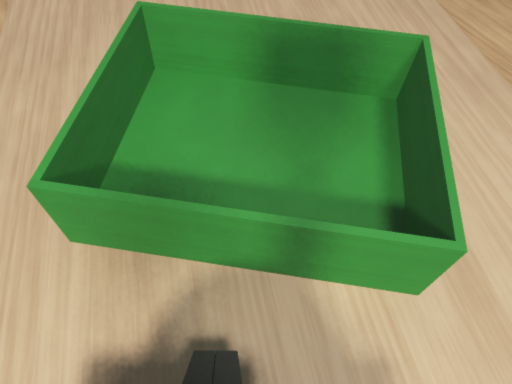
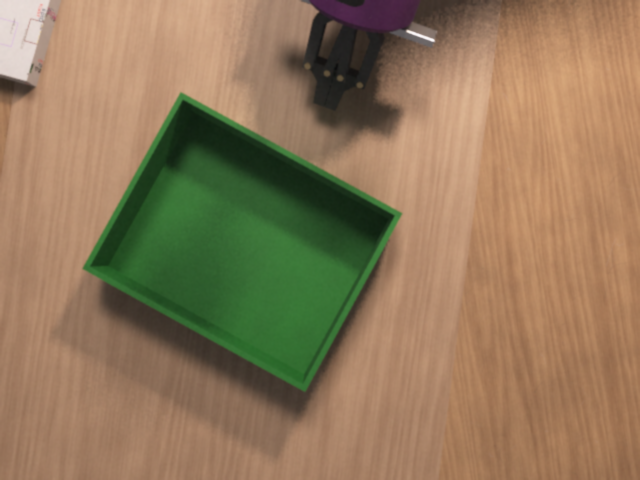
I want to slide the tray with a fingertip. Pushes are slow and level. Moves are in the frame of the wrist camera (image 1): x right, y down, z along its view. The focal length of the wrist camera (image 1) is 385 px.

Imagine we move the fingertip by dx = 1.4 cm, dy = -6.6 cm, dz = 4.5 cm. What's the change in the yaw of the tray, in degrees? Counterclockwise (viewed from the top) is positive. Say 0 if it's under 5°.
0
